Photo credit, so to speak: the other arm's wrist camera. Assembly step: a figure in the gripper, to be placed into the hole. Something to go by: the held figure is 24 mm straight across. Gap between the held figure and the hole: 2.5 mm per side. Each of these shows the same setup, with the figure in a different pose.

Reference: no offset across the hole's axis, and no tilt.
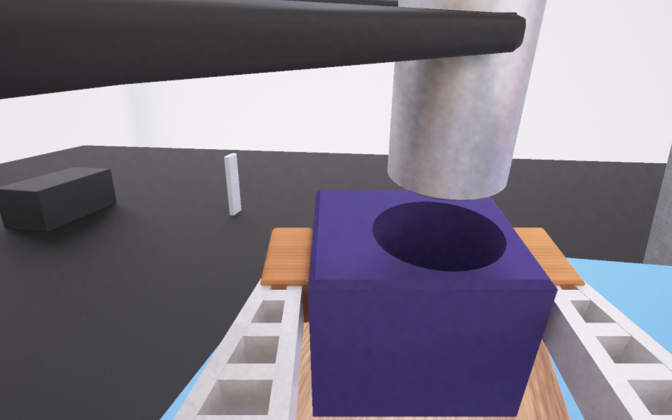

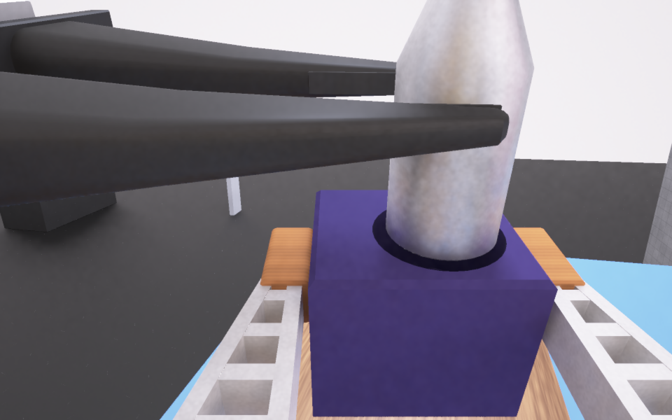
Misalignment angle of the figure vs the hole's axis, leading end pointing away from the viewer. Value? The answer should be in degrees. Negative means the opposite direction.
0.1

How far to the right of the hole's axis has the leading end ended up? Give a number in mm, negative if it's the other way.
0.4
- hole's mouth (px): (437, 231)

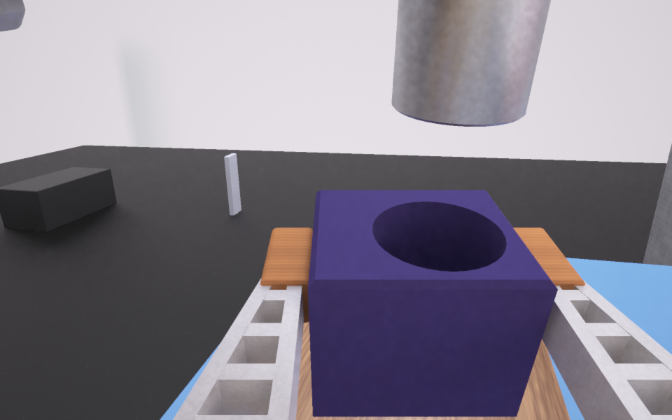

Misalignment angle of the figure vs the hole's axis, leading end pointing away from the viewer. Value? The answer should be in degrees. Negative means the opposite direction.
-0.1

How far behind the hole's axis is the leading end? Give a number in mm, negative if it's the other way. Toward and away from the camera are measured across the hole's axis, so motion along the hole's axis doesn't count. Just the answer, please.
-2.2

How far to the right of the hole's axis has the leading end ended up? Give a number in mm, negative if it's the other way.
0.3
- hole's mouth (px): (437, 231)

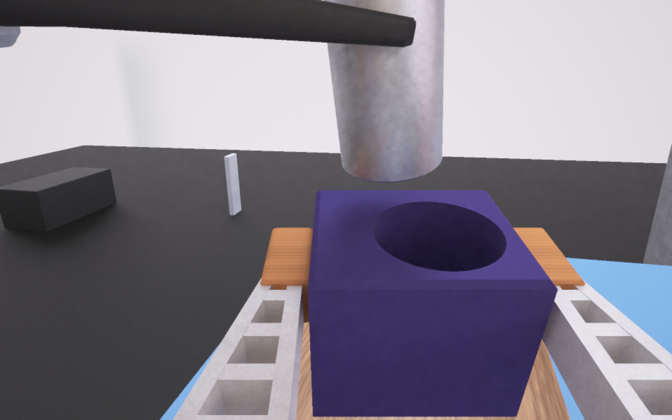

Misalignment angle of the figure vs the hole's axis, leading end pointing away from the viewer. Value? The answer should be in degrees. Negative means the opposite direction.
4.4

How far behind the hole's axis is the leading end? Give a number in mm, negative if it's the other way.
12.9

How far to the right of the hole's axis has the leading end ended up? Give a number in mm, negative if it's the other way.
-12.2
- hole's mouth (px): (437, 231)

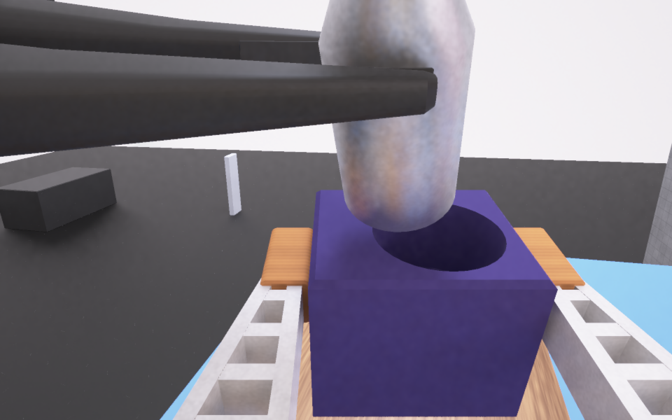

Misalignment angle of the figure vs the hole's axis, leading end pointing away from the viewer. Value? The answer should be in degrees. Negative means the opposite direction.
21.2

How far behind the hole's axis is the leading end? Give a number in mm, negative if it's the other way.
0.7

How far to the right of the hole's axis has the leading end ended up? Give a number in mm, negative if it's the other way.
-9.4
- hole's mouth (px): (437, 231)

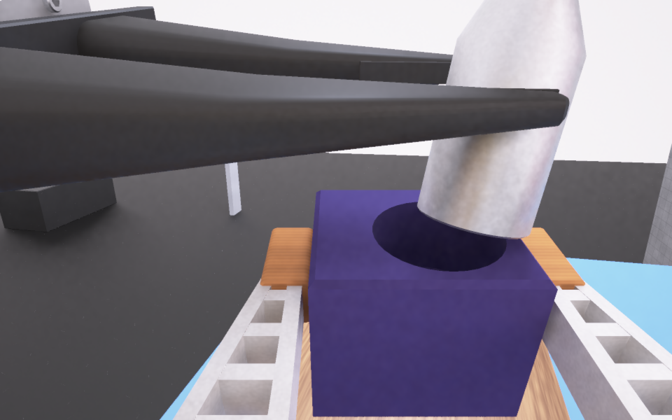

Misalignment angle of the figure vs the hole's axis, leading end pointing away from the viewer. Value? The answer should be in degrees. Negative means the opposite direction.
-15.9

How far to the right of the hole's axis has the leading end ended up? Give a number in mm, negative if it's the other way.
6.6
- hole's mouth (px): (437, 231)

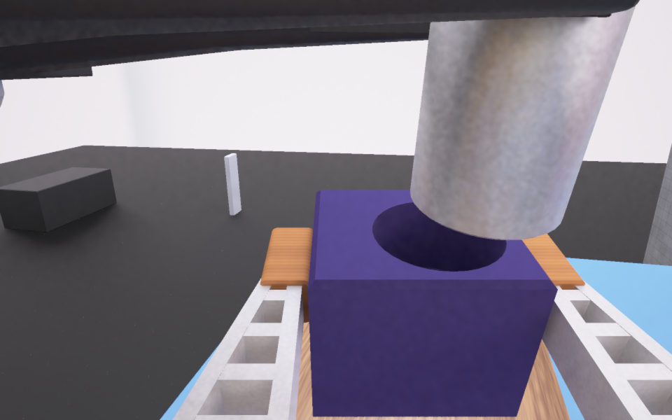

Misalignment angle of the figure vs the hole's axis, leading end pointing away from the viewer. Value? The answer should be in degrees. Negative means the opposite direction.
1.5

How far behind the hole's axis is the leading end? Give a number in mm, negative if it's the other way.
-16.4

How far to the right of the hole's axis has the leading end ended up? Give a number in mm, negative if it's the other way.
7.3
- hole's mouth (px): (437, 231)

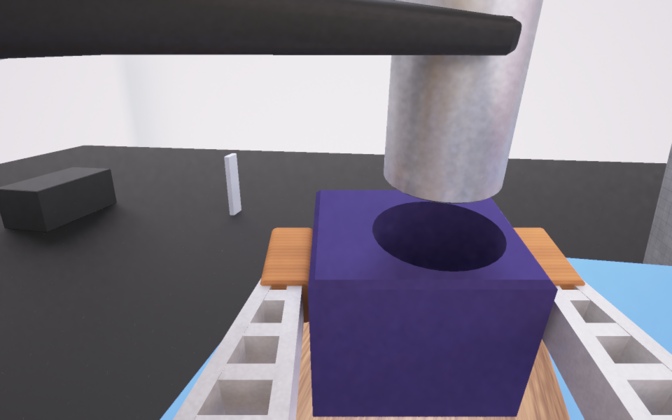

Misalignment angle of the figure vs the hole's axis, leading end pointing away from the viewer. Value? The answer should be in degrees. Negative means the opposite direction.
0.5

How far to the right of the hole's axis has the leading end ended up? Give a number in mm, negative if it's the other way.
-0.8
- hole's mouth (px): (437, 231)
